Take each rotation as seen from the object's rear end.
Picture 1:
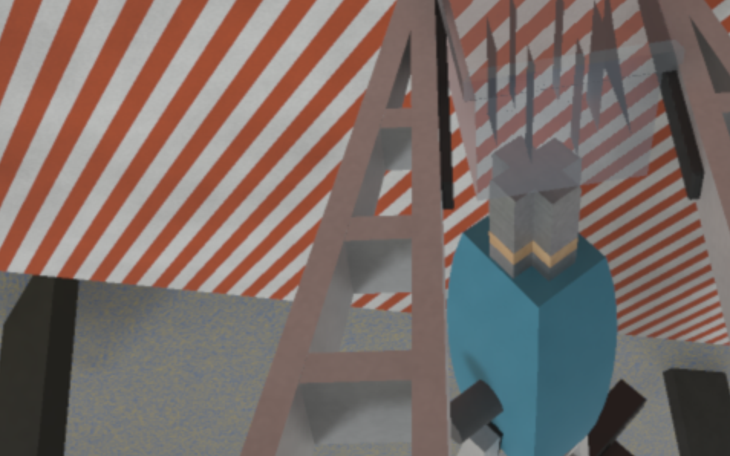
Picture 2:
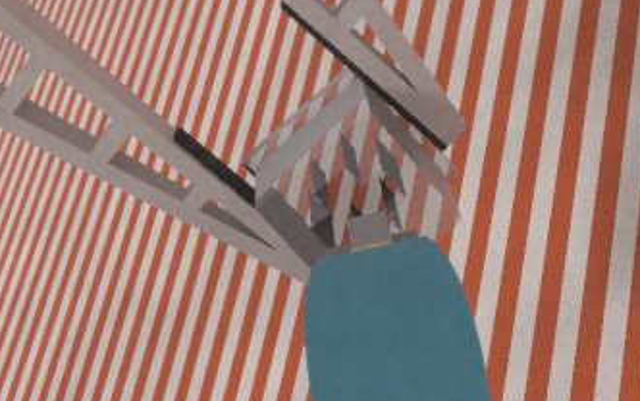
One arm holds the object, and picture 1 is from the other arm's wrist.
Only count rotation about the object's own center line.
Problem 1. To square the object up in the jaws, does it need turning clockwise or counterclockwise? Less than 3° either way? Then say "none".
clockwise
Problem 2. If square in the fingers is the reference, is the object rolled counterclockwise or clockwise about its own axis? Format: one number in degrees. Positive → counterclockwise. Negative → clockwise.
+8
